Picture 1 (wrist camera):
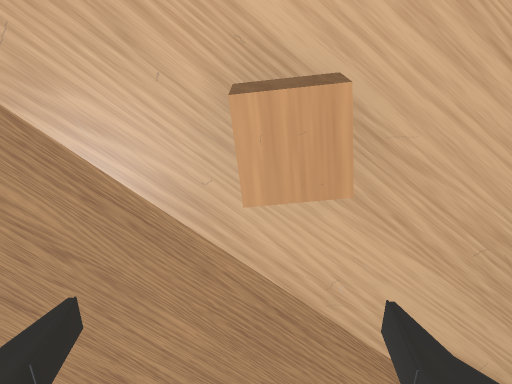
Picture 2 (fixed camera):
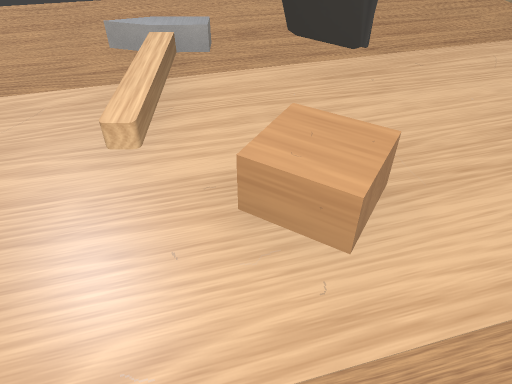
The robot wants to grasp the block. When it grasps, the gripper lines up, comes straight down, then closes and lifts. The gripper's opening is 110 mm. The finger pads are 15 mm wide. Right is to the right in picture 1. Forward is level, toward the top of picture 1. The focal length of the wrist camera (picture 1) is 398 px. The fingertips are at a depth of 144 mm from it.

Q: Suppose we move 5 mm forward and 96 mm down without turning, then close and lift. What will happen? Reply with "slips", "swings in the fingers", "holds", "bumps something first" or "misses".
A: bumps something first
